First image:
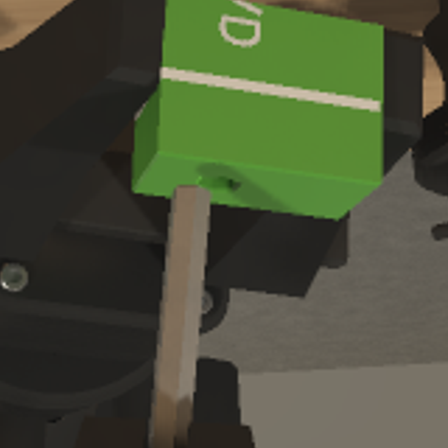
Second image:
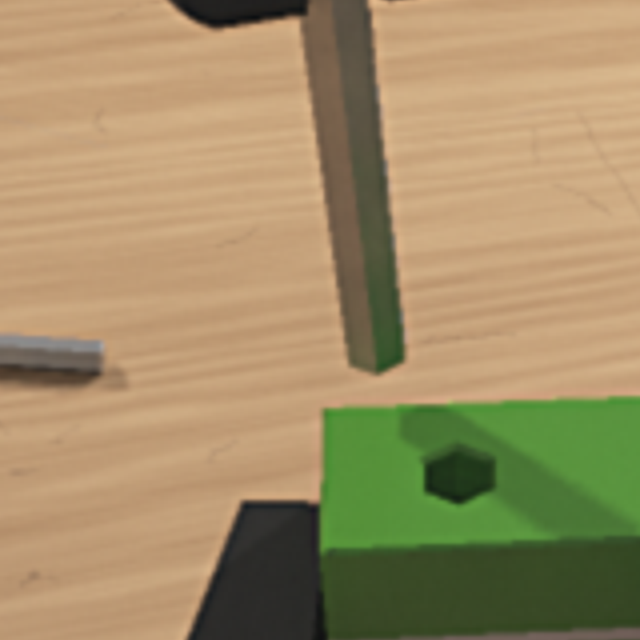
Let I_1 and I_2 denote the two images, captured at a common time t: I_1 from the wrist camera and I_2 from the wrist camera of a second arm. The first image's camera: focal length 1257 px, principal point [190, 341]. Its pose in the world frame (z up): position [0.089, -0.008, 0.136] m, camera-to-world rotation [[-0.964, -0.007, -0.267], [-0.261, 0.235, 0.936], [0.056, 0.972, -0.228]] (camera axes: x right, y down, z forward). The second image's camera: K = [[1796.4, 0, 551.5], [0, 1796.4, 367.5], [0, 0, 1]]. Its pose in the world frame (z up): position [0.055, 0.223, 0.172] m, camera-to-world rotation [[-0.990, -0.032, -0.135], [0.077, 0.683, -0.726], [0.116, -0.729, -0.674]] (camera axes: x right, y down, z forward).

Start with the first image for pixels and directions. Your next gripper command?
Tilt the held piece's back end 3° right, pivoting on its tip. Move the held piece 3.1 mm right and 9.2 mm away from the camera. Then guide it straight in.
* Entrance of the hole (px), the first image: [217, 185]
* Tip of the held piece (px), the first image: [191, 190]
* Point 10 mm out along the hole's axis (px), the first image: [214, 260]
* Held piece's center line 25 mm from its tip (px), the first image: [172, 397]
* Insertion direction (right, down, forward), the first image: [0.04, -0.97, 0.24]
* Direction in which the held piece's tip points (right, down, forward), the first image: [0.09, -0.97, 0.22]
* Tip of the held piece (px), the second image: [377, 354]
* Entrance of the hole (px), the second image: [457, 473]
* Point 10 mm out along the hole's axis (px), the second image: [455, 372]
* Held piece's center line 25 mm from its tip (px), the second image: [342, 71]
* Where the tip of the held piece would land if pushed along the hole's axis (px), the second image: [380, 396]
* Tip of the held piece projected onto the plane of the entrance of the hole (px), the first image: [193, 156]
